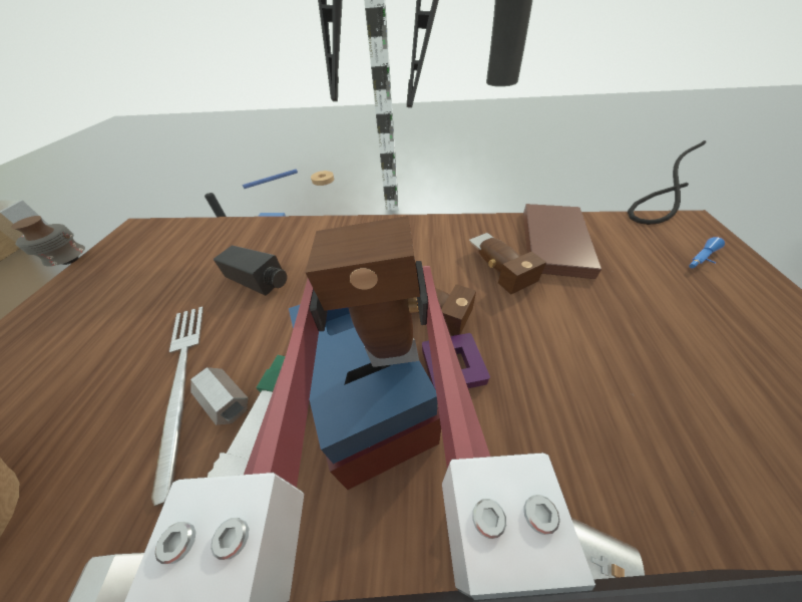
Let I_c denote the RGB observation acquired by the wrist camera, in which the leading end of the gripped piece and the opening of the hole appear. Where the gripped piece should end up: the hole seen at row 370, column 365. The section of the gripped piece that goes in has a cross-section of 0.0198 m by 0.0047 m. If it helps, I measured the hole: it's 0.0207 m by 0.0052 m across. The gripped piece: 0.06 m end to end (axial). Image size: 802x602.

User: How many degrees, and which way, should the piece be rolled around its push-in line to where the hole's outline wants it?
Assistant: 20° counterclockwise.
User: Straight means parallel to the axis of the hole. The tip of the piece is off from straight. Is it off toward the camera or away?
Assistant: toward
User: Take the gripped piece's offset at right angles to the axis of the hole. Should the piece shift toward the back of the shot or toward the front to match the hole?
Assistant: Toward the front
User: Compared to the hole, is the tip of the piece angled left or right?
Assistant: Right.
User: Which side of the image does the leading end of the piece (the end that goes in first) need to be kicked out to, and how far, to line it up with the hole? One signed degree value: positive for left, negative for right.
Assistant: 5°
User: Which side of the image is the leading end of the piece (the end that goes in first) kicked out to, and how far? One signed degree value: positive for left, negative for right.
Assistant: -5°
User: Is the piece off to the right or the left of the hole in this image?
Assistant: The right
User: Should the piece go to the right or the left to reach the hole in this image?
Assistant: The left
